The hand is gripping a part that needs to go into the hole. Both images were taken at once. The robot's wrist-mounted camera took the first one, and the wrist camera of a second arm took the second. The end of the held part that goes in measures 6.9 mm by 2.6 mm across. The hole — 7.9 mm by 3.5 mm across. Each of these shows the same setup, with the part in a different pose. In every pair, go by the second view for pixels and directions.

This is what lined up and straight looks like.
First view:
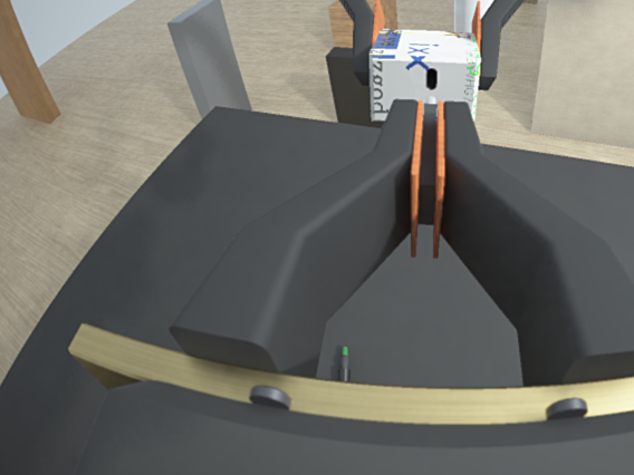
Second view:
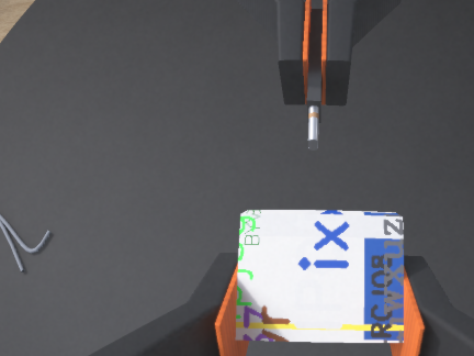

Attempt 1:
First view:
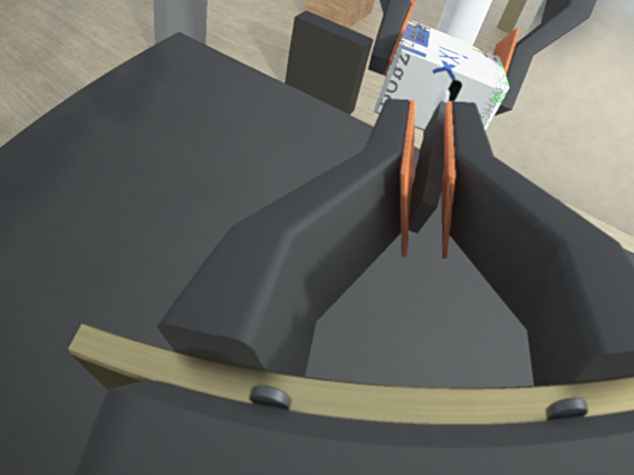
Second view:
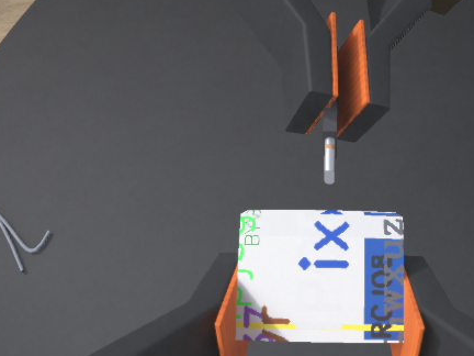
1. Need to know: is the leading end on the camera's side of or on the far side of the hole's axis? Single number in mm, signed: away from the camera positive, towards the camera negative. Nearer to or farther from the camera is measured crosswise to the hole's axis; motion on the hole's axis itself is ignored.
-1.1

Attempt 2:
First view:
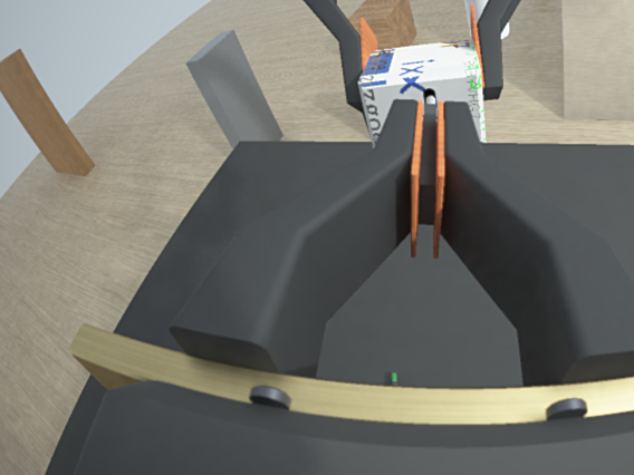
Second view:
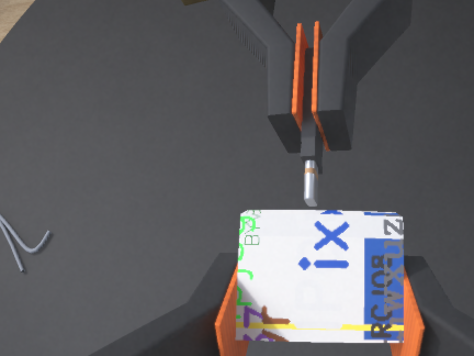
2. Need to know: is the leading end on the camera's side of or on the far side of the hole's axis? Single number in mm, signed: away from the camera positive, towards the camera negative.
0.0

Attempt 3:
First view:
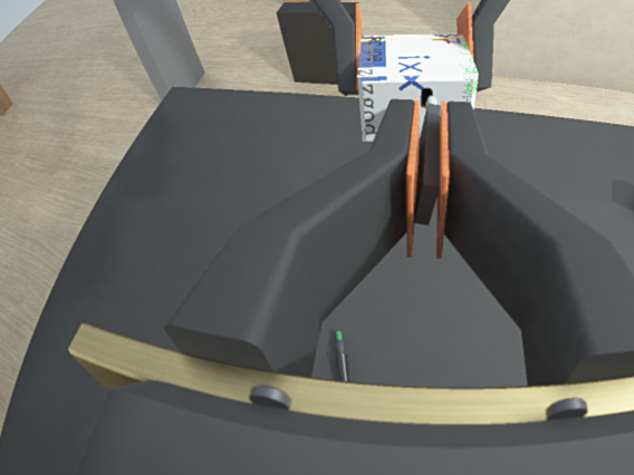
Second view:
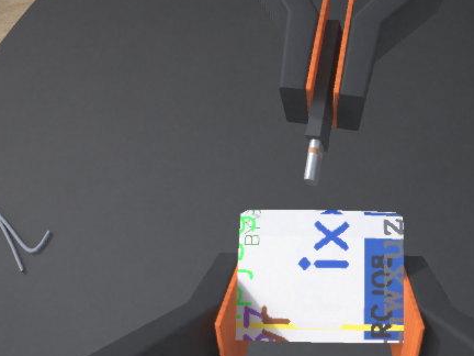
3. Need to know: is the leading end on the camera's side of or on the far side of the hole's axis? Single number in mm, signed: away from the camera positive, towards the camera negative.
-2.8

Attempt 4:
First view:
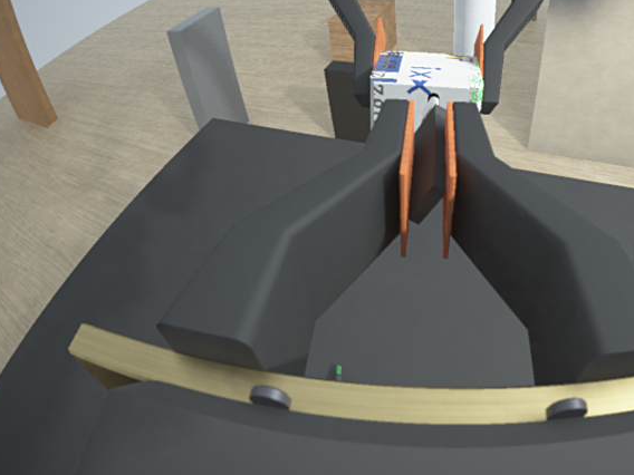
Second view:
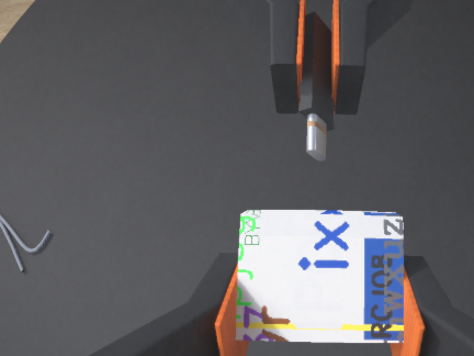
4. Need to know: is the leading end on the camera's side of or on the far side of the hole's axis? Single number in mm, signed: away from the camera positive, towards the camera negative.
-5.9

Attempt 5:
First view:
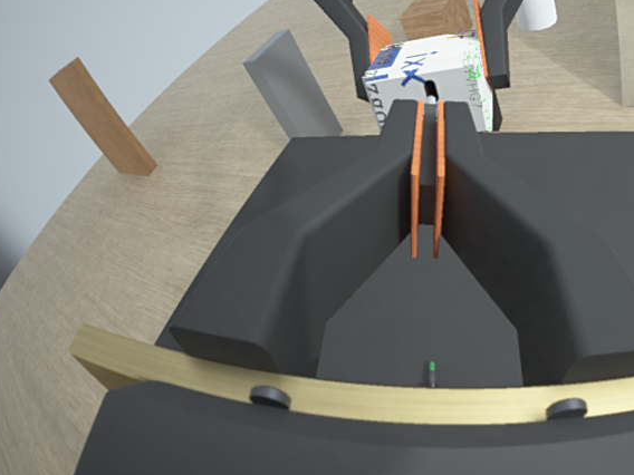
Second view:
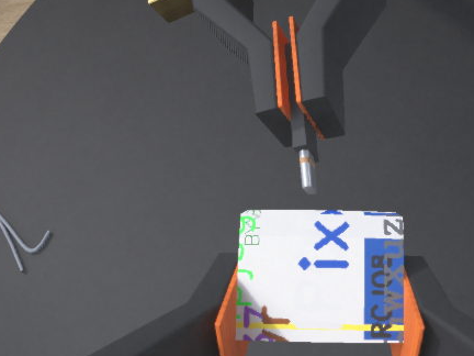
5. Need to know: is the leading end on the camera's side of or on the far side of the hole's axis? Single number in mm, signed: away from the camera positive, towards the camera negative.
1.2
